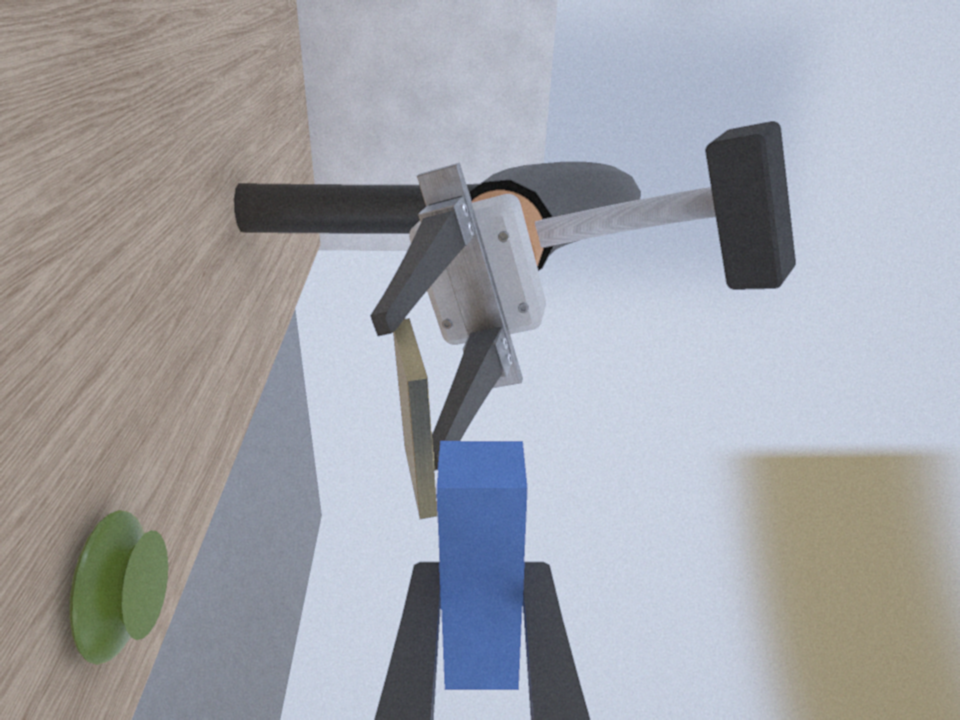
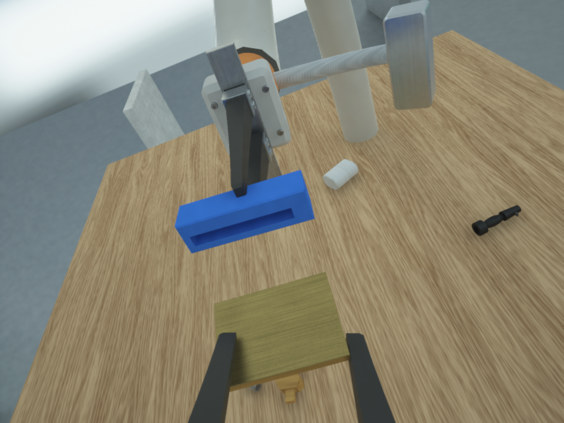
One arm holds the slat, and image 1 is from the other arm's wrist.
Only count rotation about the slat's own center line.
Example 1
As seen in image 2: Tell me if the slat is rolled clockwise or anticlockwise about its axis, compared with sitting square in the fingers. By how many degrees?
anticlockwise, 13 degrees
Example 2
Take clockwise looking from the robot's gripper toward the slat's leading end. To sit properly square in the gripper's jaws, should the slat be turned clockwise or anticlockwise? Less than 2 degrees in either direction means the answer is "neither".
clockwise
